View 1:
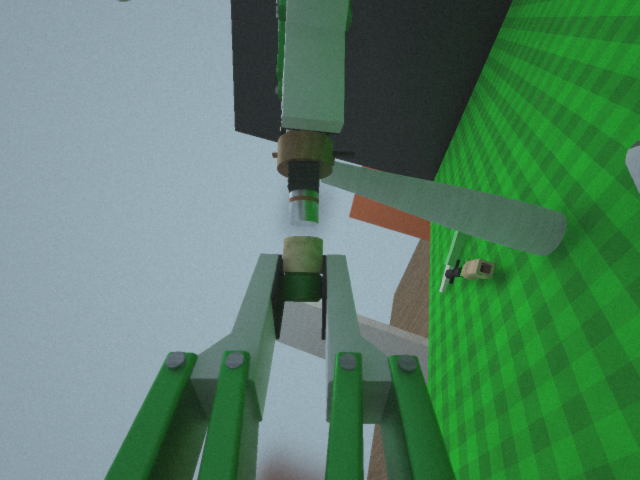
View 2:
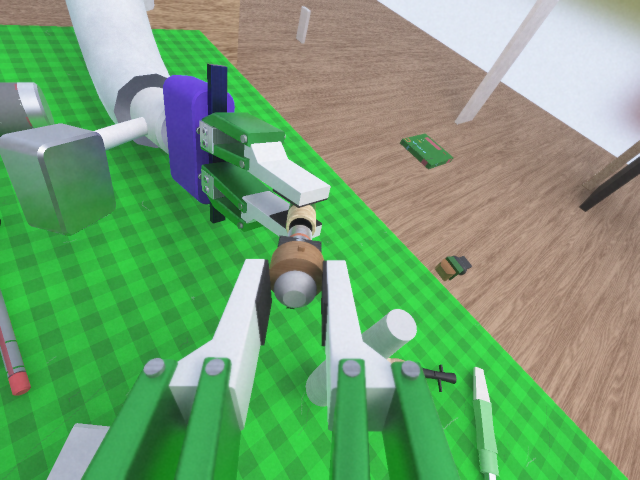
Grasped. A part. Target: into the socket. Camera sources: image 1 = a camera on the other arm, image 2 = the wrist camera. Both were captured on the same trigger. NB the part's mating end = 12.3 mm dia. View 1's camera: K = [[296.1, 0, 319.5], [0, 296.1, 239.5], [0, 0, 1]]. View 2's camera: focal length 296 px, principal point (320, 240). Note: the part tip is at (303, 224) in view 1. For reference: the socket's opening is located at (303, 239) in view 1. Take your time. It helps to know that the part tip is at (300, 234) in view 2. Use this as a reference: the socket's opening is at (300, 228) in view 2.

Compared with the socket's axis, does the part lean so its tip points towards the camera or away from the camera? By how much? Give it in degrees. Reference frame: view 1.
0°

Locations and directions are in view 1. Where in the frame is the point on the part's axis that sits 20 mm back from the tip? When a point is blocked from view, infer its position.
(304, 177)

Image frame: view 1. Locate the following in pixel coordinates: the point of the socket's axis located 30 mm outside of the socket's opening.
(304, 169)

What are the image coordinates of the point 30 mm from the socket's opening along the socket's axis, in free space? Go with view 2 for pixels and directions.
(297, 263)

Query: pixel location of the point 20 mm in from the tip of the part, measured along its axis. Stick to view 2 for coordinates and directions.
(298, 258)

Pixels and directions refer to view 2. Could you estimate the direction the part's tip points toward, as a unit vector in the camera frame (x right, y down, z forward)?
[-0.01, -0.55, 0.83]

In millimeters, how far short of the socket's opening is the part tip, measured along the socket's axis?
6.4 mm

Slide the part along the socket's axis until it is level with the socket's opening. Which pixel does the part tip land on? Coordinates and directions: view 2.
(300, 228)

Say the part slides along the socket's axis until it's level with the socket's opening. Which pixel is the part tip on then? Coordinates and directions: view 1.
(303, 239)

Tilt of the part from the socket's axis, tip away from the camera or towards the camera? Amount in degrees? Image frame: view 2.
0°

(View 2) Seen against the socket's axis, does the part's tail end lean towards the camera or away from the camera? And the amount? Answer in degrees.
0°
